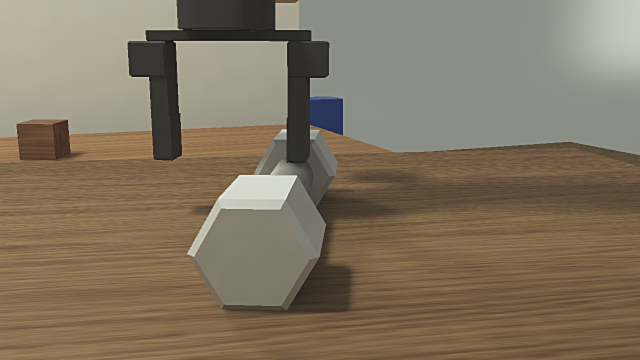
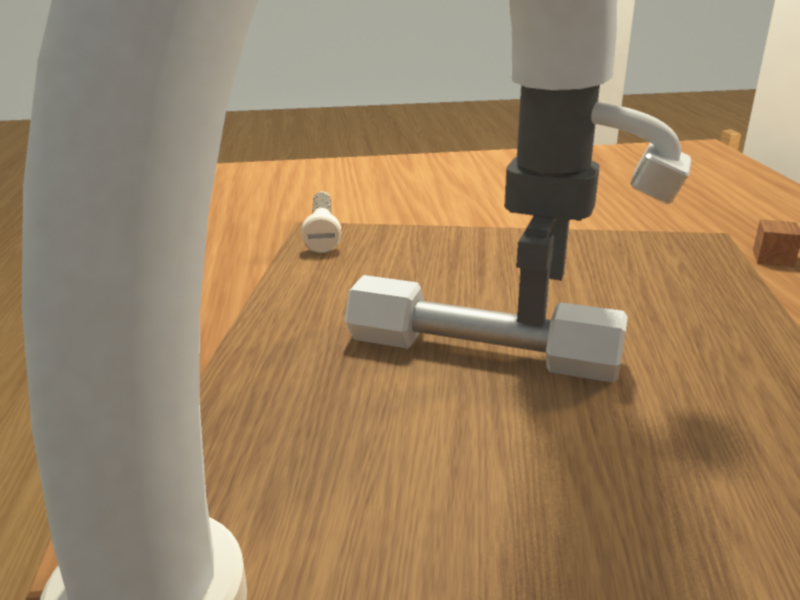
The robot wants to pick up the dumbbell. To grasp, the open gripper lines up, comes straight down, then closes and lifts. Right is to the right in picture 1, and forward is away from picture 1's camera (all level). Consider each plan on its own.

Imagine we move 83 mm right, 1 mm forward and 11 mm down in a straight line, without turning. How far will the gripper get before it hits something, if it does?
About 1 mm

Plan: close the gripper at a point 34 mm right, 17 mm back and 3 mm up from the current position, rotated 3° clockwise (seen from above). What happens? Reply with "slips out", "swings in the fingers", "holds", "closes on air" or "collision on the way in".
closes on air
